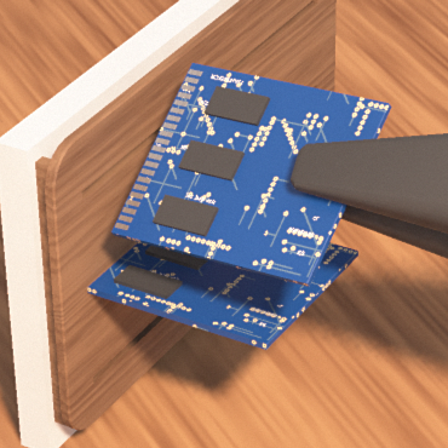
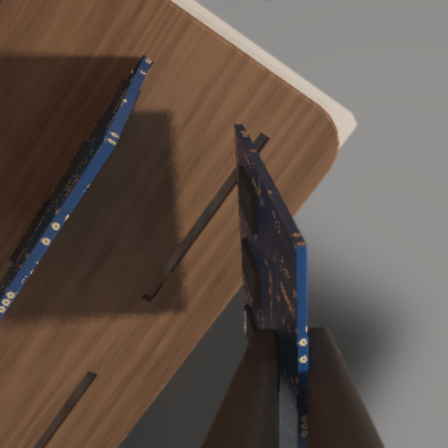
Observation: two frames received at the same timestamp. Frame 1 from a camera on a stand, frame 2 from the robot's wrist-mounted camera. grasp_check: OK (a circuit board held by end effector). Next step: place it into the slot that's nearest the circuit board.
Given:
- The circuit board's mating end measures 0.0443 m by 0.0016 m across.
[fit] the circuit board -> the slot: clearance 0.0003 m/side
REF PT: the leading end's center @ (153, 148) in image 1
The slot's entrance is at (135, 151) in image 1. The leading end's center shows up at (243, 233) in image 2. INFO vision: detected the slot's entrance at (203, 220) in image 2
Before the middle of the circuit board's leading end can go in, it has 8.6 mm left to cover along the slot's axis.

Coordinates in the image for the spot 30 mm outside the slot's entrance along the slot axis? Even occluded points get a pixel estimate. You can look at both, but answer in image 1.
(247, 184)
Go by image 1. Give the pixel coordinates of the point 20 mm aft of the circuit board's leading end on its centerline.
(224, 165)
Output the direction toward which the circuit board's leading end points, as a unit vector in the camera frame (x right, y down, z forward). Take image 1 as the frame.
[-0.81, -0.26, 0.53]
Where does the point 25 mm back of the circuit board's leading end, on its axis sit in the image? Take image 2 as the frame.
(266, 293)
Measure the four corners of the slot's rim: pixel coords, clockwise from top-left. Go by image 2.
(260, 132), (270, 138), (150, 302), (141, 298)
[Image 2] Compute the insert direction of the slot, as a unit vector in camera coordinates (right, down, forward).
[-0.18, -0.46, 0.87]
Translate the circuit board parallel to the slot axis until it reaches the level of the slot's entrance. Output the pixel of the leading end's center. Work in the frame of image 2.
(243, 215)
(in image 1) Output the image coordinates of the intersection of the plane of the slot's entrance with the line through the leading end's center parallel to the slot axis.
(121, 139)
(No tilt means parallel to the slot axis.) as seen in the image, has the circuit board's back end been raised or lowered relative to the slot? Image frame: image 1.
it's been raised.
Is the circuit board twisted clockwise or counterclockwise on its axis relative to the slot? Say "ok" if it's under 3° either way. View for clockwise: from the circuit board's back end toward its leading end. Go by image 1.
Counterclockwise
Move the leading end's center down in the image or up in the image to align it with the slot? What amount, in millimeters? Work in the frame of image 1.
1.9 mm down
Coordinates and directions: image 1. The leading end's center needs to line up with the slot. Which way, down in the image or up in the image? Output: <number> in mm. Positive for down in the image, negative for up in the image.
1.9
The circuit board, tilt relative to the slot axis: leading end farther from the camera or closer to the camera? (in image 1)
Farther
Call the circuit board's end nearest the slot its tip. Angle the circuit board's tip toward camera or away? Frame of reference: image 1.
toward
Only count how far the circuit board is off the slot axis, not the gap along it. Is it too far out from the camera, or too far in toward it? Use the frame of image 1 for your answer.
Too far in toward the camera, 8.0 mm.
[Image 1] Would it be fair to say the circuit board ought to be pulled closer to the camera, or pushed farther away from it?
pushed
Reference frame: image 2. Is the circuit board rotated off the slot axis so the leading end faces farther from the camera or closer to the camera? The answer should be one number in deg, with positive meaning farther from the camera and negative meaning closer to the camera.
1
